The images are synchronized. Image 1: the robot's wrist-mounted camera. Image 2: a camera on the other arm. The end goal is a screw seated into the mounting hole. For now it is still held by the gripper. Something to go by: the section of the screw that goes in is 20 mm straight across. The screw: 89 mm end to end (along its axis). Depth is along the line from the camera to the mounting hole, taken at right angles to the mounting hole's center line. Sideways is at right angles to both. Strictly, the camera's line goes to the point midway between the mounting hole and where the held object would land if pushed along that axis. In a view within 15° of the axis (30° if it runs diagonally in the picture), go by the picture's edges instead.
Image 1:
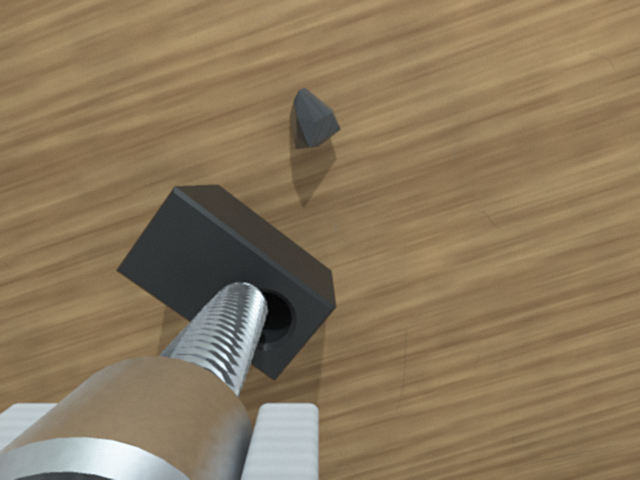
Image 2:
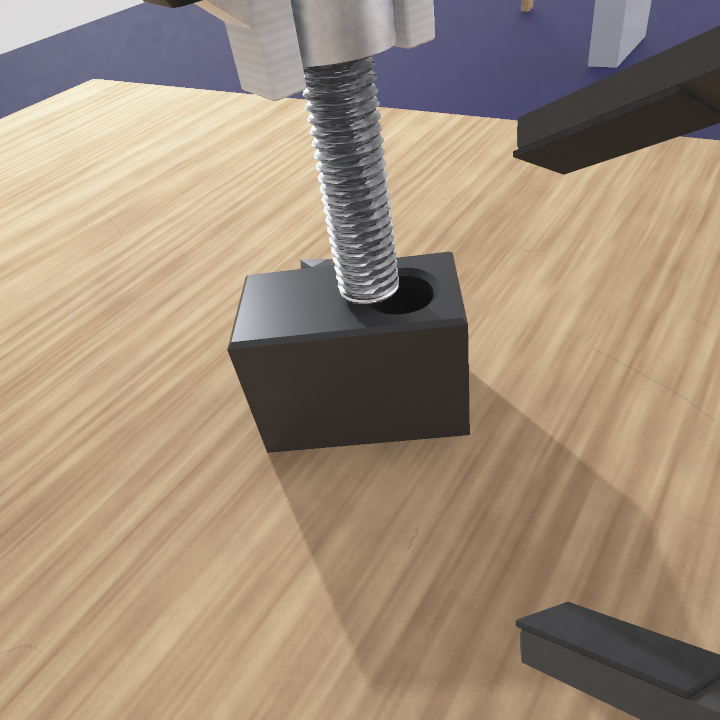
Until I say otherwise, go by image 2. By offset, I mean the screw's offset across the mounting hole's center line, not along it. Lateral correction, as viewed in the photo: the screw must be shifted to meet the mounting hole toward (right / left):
Right
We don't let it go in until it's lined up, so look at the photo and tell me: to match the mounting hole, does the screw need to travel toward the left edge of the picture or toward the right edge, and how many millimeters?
Toward the right edge, 10 mm
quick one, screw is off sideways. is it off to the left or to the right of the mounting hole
to the left
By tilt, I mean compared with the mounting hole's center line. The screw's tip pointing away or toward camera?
toward
